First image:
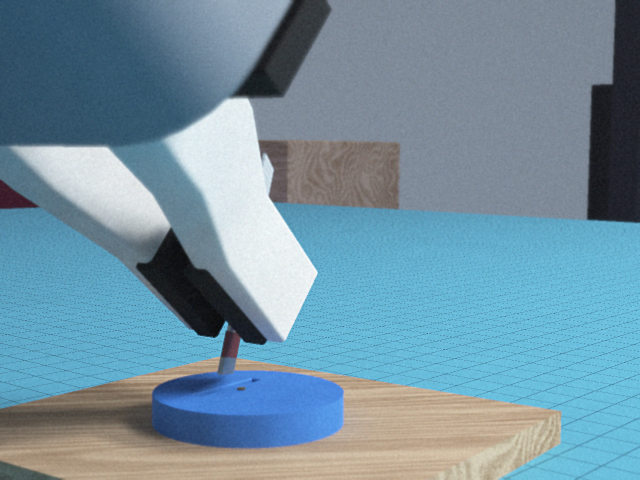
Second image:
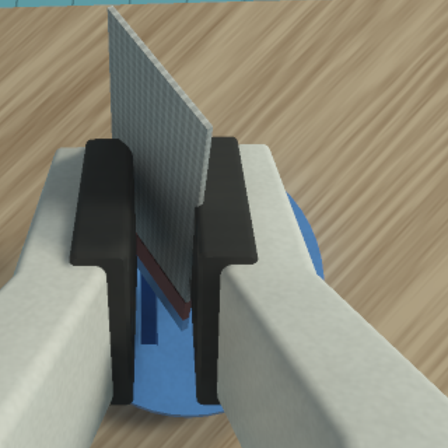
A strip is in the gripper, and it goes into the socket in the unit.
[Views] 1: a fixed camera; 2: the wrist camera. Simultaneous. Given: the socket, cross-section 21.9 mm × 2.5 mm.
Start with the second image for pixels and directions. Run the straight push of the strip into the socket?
Not yet. Swing the strip's rear end 2° left and 15° down in the image, pivoting on its bottom. Twist it 32° clockwise, as seen from its rear end. Shift the strip 1.1 mm up in the image. Then guide it straight in.
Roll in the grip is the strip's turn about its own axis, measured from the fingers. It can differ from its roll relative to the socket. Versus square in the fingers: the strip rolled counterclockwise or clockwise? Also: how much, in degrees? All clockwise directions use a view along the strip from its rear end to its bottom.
counterclockwise, 32°
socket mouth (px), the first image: [227, 386]
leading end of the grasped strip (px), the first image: [225, 373]
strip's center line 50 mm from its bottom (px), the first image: [267, 169]
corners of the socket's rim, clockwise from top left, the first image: [191, 394], [252, 378], [260, 379], [200, 396]
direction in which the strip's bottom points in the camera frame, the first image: [-0.19, 0.98, -0.11]
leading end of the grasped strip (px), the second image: [149, 279]
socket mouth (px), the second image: [147, 277]
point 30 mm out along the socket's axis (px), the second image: [143, 229]
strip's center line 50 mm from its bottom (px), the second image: [157, 75]
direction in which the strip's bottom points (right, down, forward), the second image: [0.02, 0.53, 0.85]
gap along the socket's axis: 3.4 mm
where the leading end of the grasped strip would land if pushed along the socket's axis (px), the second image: [150, 283]
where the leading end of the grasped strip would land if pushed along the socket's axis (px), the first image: [225, 388]
